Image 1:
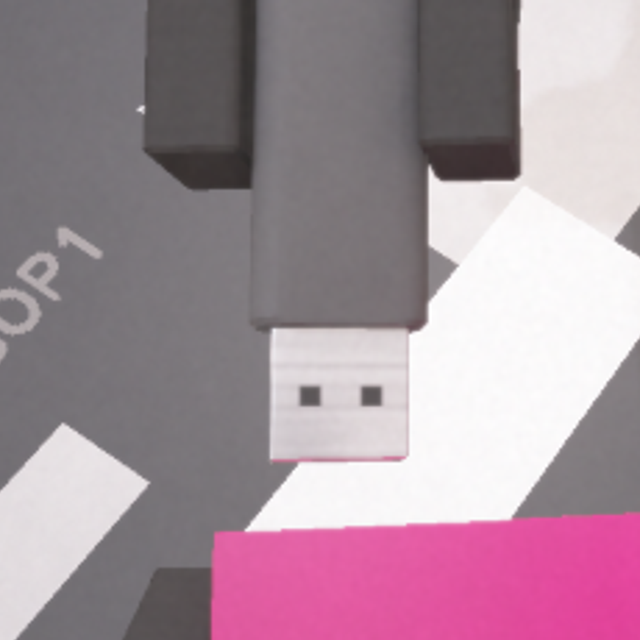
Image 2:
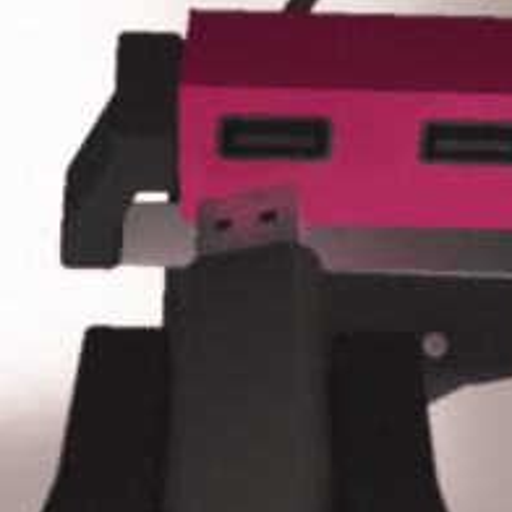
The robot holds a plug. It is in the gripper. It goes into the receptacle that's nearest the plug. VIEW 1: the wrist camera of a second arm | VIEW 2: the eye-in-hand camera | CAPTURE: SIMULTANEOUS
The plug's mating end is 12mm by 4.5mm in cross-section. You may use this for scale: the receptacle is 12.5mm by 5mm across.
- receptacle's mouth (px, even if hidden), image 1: [377, 532]
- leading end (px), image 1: [338, 461]
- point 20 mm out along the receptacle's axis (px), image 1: [377, 320]
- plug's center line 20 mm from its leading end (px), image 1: [340, 243]
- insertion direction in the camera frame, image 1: [0.05, 0.97, -0.22]
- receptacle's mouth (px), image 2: [274, 137]
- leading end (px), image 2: [250, 204]
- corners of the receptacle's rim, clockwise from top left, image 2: [222, 118], [327, 121], [325, 156], [222, 153]
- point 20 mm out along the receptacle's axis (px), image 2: [274, 239]
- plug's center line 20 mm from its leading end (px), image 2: [249, 324]
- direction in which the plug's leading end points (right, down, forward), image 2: [-0.01, -0.55, 0.84]
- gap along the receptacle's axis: 6 mm
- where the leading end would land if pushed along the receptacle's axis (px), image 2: [251, 174]
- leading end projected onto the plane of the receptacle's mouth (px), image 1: [337, 531]
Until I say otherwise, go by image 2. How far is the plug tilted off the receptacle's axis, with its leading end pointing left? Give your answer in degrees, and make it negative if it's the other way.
1
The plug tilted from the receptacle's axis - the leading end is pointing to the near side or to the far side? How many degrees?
near side, 3°
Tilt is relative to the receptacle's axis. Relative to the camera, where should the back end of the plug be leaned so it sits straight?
Toward the camera
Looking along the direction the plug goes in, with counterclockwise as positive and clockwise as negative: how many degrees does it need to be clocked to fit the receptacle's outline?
-15°
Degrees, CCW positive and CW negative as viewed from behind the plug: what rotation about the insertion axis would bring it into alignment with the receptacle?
-15°
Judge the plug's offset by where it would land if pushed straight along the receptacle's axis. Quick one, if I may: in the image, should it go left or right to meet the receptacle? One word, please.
right
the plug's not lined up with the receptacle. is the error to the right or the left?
to the left
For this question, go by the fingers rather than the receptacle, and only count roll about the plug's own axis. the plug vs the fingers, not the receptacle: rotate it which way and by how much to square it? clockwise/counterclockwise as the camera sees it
clockwise, 15°
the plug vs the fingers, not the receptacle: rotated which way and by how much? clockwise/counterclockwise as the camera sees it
counterclockwise, 15°
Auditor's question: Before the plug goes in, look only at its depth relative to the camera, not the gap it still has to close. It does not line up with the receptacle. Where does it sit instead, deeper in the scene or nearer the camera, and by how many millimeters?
Deeper in the scene, 5 mm
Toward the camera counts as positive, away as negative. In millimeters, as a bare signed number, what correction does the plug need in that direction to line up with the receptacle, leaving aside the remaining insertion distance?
5
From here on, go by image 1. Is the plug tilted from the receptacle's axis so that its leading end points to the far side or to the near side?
far side
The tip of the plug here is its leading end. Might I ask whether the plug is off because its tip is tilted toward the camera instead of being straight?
No
